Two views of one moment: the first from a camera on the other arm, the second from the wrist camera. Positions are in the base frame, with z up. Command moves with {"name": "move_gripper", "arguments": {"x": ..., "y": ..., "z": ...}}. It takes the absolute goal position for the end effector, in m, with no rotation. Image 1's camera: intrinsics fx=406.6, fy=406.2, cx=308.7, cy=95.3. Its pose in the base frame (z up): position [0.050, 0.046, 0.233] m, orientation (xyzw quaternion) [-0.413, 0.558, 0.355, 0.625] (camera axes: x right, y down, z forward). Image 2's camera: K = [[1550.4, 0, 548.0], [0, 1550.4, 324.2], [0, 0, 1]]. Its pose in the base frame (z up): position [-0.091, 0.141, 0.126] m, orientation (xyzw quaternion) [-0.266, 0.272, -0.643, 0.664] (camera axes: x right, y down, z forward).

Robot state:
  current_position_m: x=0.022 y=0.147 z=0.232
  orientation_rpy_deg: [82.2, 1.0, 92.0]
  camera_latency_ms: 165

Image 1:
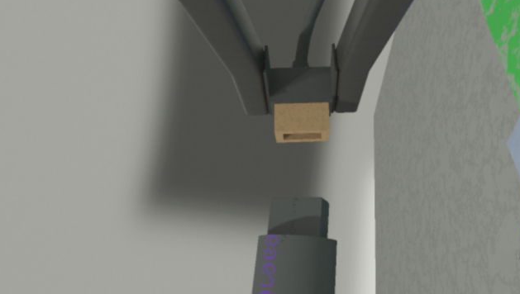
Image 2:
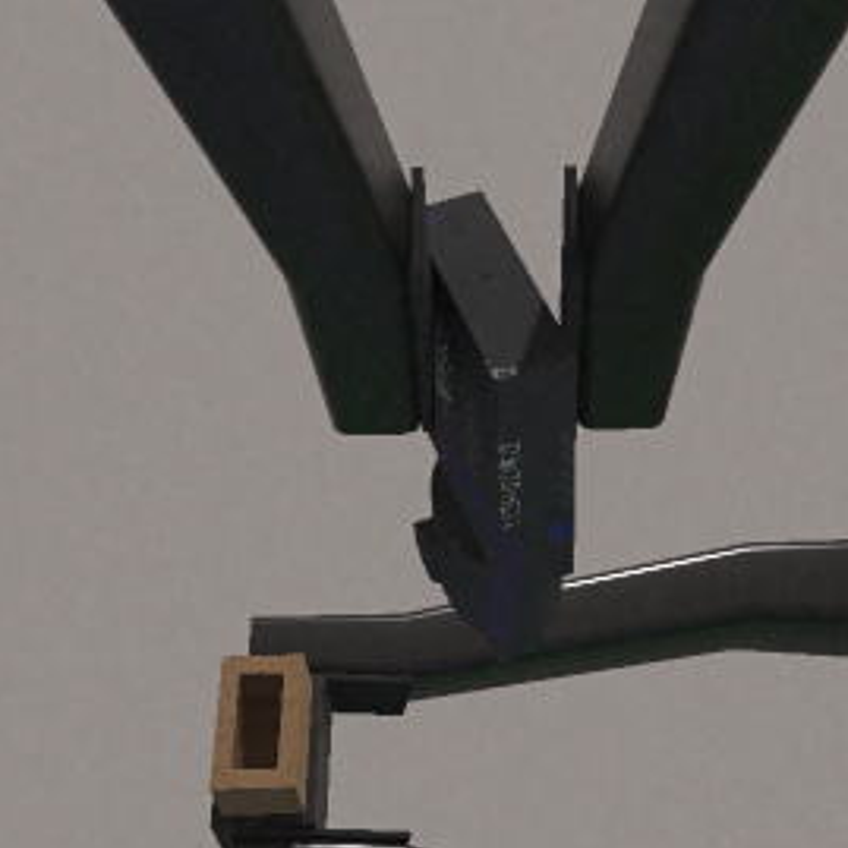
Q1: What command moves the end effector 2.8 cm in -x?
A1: {"name": "move_gripper", "arguments": {"x": -0.006, "y": 0.147, "z": 0.232}}
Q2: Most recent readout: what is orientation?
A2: [82.2, 1.0, 92.0]
